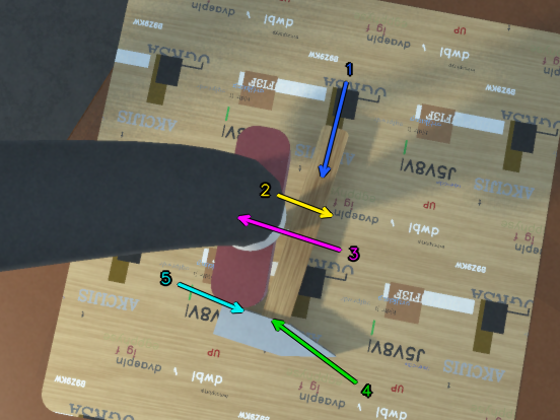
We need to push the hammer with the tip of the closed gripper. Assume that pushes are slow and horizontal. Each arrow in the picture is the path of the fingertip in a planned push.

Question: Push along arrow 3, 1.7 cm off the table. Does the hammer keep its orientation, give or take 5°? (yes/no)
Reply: no
